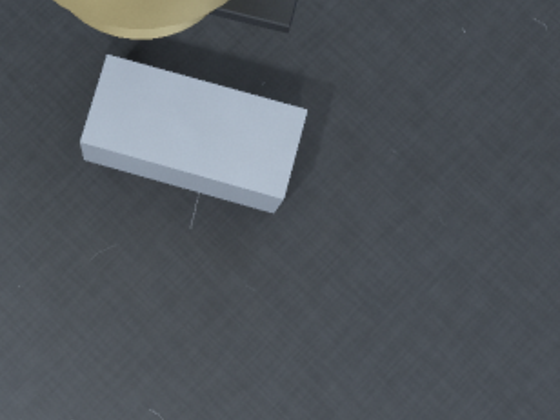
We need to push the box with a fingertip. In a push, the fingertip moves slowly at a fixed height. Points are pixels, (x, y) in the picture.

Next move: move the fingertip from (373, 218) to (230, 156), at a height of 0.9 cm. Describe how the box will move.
It slides along with almost no turn.
